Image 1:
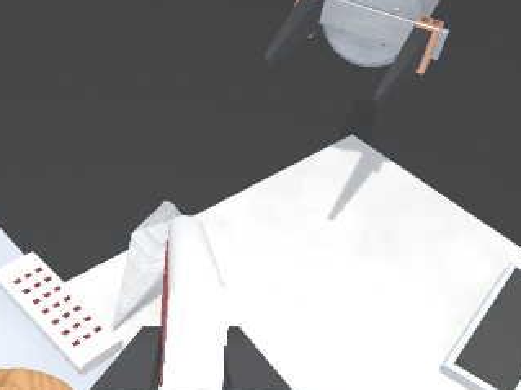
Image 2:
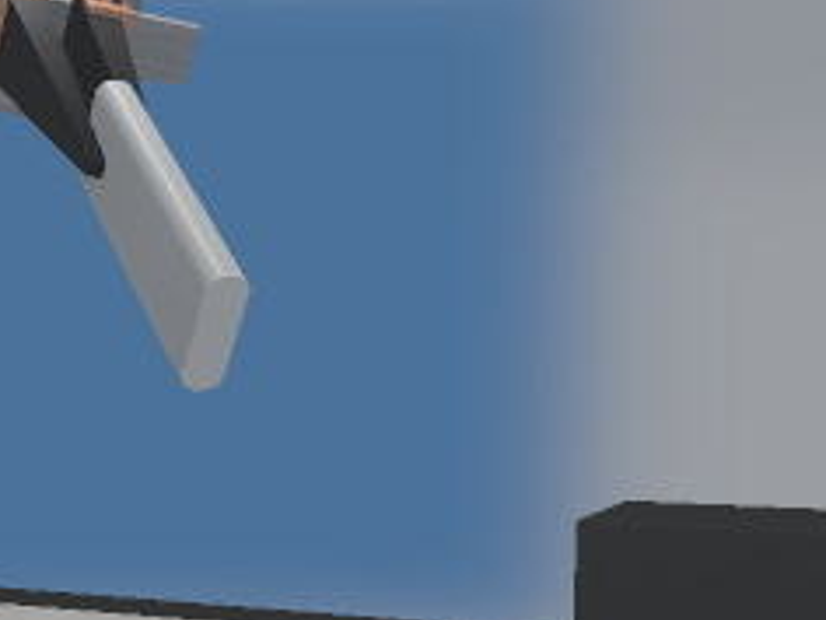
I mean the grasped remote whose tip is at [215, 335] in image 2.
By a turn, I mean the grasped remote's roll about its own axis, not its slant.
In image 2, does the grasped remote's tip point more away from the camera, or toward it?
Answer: toward
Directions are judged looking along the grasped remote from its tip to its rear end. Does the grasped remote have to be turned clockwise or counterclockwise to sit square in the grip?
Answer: clockwise
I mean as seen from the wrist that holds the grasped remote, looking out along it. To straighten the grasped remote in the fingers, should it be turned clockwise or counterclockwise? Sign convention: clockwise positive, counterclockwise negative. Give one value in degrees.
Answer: -4
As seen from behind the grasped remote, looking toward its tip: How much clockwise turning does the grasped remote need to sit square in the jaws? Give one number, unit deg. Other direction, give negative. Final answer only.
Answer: -4
